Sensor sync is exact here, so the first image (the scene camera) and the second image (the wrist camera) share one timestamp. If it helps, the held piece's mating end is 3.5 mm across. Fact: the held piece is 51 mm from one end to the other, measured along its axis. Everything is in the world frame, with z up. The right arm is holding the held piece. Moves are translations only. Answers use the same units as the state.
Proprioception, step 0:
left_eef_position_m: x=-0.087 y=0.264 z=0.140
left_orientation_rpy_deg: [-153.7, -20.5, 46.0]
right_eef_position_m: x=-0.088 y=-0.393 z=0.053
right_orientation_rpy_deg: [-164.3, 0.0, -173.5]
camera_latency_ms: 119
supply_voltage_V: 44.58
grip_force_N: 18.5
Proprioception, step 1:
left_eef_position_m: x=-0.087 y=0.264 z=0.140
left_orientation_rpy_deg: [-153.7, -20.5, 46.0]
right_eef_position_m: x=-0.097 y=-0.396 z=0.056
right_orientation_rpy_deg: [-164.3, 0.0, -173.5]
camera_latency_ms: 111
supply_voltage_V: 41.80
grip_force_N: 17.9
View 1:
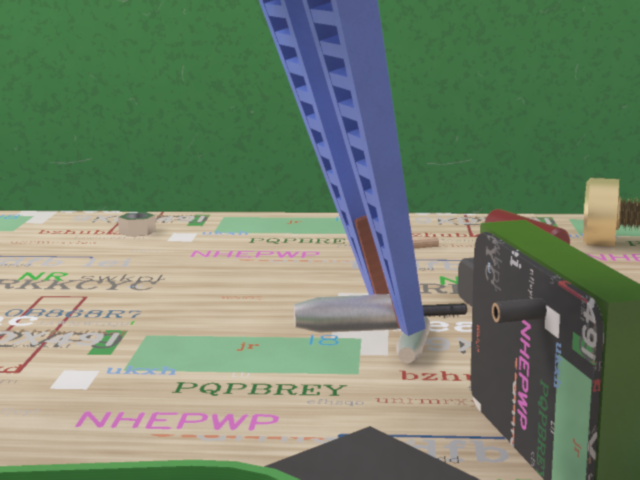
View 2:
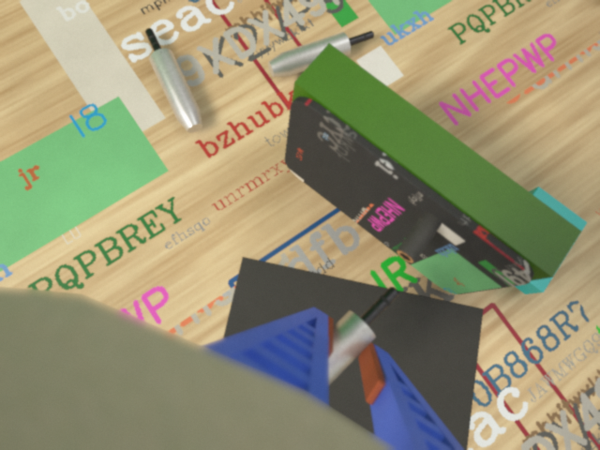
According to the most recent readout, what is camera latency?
111 ms
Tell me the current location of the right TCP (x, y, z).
x=-0.097 y=-0.396 z=0.056
